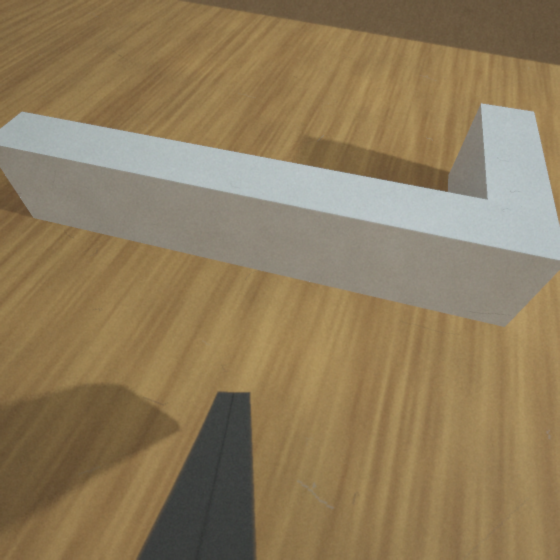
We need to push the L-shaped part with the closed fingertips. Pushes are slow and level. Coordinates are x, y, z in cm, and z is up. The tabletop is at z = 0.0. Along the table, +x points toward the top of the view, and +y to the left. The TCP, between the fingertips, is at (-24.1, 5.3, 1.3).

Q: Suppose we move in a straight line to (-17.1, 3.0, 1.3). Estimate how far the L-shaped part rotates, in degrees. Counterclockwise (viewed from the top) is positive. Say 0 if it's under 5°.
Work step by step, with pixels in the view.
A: The push goes from (234, 410) to (315, 206).
In the view, it goes mostly up.
The center of mass is at (315, 209). Projected to the push's height, it's at (314, 215).
The push's line passes through the center of mass.
Pushing up, through the center of mass, slides it with almost no turn.
Answer: 0

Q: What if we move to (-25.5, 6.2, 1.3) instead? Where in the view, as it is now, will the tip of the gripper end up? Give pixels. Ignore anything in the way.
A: (183, 480)

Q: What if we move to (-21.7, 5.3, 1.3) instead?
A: (241, 321)
